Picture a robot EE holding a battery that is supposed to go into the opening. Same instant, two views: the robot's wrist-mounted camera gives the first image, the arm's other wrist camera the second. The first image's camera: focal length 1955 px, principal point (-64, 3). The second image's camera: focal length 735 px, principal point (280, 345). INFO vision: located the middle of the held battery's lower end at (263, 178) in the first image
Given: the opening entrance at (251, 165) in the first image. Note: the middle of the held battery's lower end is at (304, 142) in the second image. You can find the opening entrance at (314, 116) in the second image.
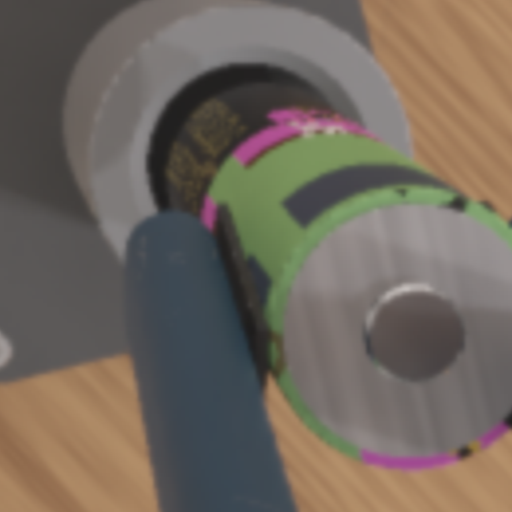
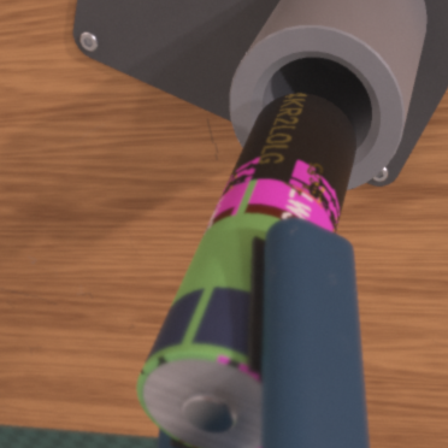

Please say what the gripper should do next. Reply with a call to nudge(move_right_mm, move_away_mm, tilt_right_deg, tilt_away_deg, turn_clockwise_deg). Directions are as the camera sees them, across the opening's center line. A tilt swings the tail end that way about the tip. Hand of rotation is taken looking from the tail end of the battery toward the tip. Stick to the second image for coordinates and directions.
nudge(-0.1, -0.3, -2, -1, 0)
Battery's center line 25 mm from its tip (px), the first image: (303, 220)
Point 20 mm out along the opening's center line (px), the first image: (280, 188)
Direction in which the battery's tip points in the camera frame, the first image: [0.01, -0.07, 1.00]
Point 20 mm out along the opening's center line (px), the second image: (294, 165)
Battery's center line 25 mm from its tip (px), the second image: (279, 214)
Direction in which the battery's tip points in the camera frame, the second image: [0.20, -0.70, 0.69]
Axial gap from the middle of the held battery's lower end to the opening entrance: 10 mm
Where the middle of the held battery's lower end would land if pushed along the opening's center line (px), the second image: (314, 118)
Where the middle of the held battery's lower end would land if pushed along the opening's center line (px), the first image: (248, 166)

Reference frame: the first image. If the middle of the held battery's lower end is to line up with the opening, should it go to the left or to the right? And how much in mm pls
0 mm

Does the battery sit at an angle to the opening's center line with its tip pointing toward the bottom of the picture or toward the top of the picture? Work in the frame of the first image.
Up
